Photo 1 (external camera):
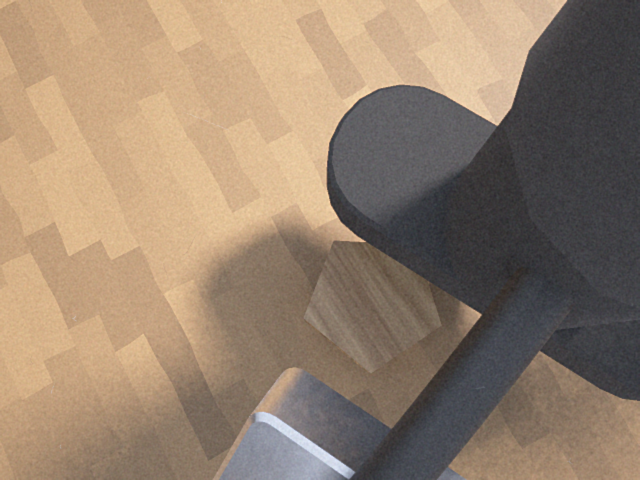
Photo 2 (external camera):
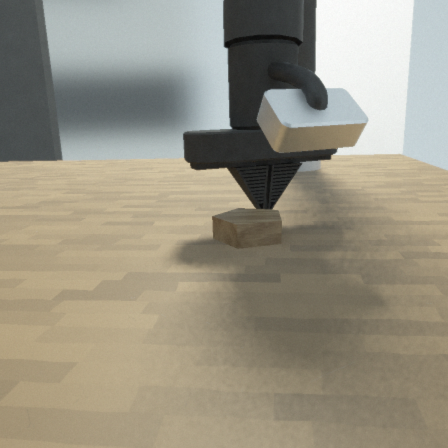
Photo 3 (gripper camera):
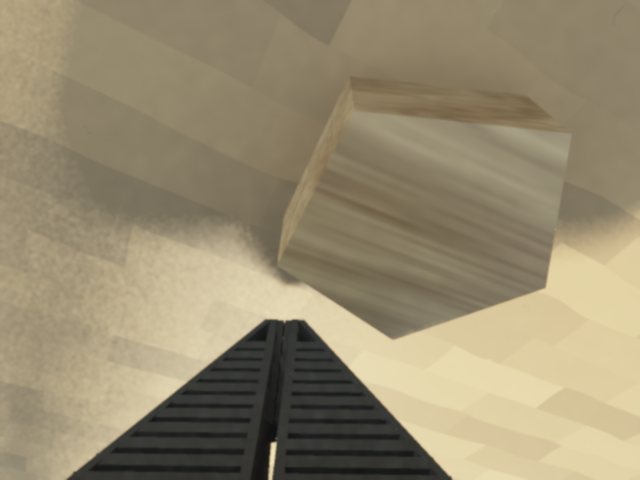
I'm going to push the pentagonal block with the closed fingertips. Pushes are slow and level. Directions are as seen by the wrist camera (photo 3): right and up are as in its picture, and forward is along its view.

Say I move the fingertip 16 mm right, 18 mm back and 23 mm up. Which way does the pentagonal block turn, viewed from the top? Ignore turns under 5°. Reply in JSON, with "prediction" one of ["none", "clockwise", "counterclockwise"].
{"prediction": "clockwise"}
